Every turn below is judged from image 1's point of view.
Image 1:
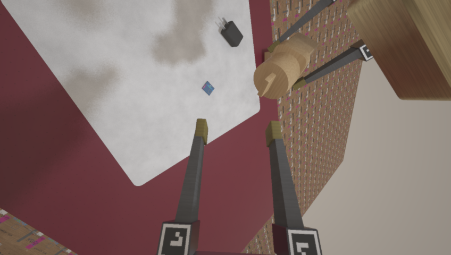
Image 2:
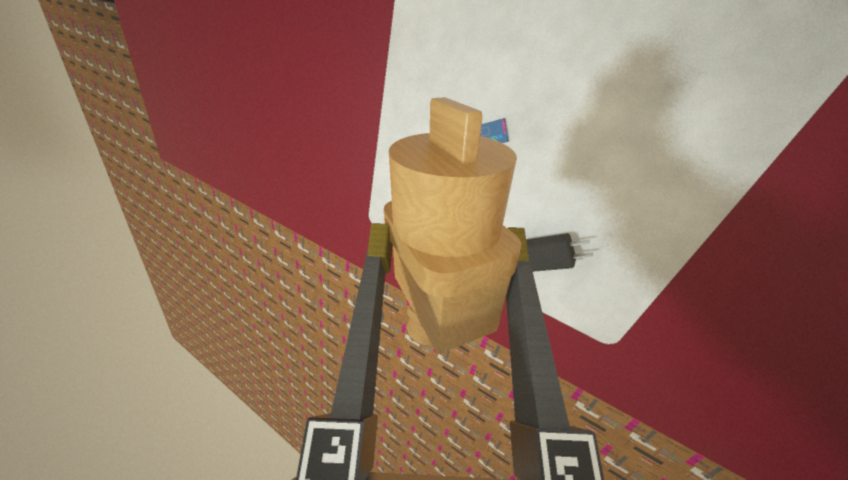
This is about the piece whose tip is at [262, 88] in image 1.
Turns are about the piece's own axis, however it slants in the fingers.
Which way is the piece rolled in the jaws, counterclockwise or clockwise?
Counterclockwise
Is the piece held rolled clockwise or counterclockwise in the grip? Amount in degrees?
Counterclockwise, 26°
